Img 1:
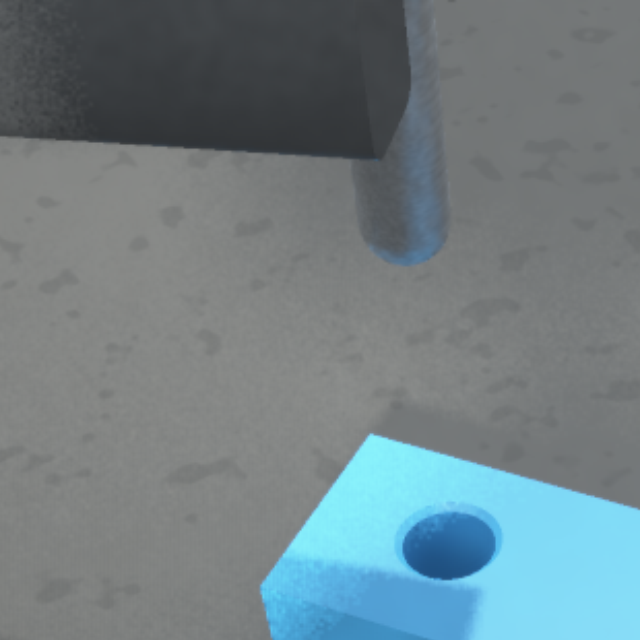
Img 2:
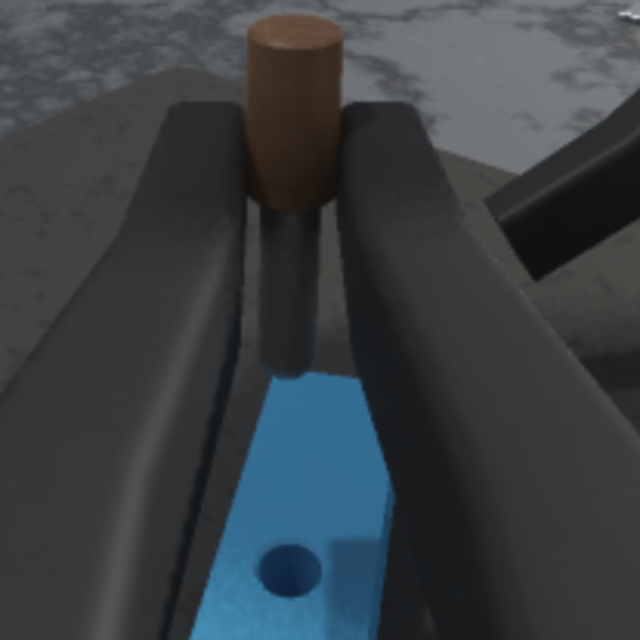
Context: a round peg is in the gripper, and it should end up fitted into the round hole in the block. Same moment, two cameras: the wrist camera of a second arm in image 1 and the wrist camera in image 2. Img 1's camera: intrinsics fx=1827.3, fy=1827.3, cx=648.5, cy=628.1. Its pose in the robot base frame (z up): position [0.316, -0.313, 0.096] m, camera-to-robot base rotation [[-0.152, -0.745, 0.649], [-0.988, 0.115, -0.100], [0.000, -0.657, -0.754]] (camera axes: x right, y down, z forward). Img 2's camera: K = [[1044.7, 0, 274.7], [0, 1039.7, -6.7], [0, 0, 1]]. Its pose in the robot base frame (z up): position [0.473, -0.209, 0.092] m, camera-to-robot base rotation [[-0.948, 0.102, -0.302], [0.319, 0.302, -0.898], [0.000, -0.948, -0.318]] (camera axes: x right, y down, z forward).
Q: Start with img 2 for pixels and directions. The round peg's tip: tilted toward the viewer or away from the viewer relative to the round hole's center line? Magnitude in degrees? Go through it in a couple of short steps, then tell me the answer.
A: If it were straight, the round peg would be seen about 51° from end-on
It's seen about 53° from end-on
Its upper end leans 53 - 51 = 2° away from the viewer, so its tip points toward the viewer
So: toward, 2°

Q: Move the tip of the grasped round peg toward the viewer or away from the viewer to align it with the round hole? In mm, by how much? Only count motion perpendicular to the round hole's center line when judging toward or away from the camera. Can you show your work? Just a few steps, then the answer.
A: Img 2: tip at (286, 373), round hole at (290, 566)
Img 1: tip at (408, 255), round hole at (448, 540)
Let g be the gap along the axis, d the offset away from img 2's camera, and s the offset to the right in img 2
s ≈ -0.6 mm
In img 2 it looks 21.3 mm out along the axis: 0.68 g + 0.74 d = 21.3
In img 1 it looks 23.0 mm out along the axis: 0.7 g - 0.24 d - 0.67 s = 23.0
Solving: g = 32.1 mm, d = -0.7 mm
So: away, 0.7 mm
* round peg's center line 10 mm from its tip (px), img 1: (397, 150)
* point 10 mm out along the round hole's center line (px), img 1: (439, 462)
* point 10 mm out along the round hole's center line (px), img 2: (290, 508)
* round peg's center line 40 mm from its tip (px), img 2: (294, 79)
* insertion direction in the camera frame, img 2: [0.00, 0.95, 0.32]
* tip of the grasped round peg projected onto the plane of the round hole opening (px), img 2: (285, 570)
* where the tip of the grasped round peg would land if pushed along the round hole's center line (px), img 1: (442, 534)

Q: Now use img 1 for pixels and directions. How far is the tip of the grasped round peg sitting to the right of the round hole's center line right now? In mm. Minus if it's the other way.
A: -0.5
